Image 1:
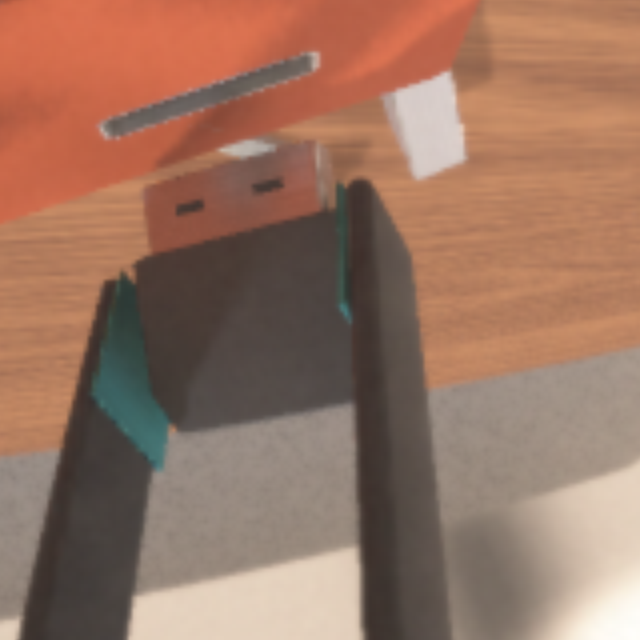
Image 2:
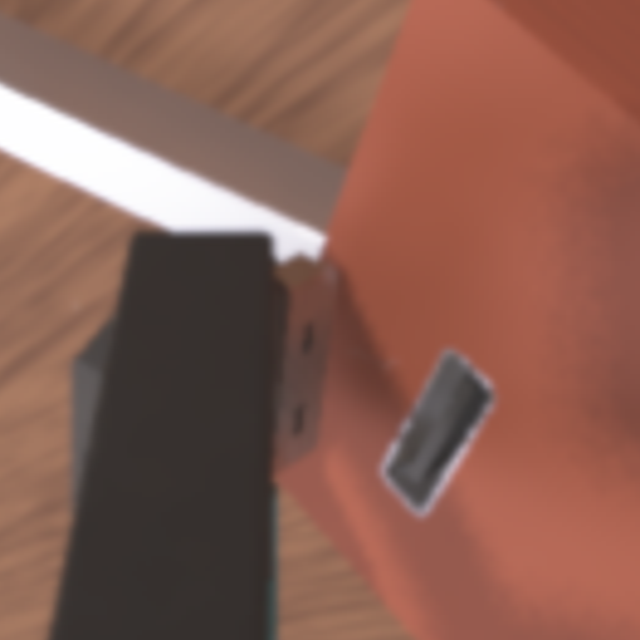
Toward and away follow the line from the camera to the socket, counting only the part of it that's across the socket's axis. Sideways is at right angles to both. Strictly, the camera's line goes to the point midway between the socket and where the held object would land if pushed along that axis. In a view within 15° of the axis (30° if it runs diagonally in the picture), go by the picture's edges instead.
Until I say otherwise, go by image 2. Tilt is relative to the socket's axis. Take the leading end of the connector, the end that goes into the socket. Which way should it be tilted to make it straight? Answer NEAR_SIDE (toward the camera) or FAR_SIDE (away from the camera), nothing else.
NEAR_SIDE

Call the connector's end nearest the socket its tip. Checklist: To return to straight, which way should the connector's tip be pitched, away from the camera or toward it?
The tip should be pitched 10° toward the camera.

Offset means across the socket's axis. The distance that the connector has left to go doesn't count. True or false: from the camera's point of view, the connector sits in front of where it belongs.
False

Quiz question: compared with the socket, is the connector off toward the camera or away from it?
Away from it

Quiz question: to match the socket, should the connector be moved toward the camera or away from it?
Toward it

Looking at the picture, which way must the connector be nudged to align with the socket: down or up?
Down

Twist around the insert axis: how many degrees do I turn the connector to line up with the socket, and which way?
20°, clockwise

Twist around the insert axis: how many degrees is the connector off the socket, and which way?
20°, counterclockwise
